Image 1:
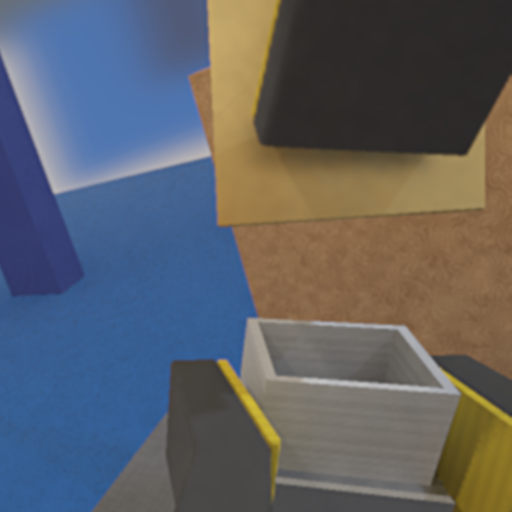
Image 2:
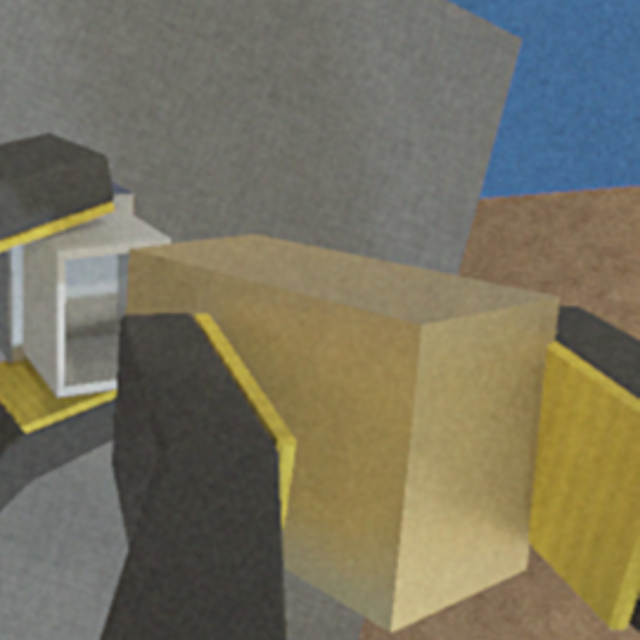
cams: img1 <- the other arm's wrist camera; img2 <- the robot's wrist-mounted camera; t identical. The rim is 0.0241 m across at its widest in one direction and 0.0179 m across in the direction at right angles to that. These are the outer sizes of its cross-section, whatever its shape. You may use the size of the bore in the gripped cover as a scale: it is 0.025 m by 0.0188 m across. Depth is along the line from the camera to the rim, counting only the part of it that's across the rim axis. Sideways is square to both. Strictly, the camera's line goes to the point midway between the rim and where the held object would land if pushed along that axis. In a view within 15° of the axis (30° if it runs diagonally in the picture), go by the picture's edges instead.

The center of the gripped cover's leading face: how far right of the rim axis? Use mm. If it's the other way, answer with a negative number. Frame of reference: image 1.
-5.2

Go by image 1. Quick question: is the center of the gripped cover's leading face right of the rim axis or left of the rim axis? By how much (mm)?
Left, 5.2 mm

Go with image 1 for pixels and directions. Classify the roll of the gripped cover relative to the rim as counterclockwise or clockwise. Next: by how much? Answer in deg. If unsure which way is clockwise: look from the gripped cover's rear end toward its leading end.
Clockwise, 6°

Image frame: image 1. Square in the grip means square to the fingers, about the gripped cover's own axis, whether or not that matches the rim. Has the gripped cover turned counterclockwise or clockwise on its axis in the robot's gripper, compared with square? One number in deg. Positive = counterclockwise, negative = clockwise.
-3

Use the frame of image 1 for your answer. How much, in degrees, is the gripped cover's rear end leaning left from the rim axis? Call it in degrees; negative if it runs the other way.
+11

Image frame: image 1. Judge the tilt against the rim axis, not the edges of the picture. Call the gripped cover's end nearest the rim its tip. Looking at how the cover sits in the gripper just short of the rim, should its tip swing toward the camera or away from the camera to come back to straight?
Its tip should swing 15° away from the camera.

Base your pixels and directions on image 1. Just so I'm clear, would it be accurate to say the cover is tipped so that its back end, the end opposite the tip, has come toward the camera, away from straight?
No
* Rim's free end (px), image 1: (340, 351)
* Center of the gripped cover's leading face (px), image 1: (324, 217)
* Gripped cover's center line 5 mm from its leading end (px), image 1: (323, 180)
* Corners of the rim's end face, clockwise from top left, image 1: (247, 318), (405, 326), (460, 394), (266, 379)
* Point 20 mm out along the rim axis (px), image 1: (366, 227)
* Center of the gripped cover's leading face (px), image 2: (186, 347)
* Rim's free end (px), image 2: (113, 318)
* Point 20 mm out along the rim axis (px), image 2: (179, 380)
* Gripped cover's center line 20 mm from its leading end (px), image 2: (332, 402)
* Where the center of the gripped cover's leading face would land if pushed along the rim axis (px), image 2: (113, 285)
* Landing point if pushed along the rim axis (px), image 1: (301, 349)

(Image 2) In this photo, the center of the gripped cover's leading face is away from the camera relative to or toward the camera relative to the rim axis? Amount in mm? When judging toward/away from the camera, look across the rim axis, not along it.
Toward, 4.0 mm

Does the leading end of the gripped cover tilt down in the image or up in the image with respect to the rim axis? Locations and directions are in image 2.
Down

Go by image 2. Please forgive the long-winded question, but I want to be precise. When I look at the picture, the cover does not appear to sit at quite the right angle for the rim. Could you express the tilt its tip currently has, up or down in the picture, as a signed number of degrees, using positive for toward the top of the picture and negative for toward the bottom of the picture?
-16°
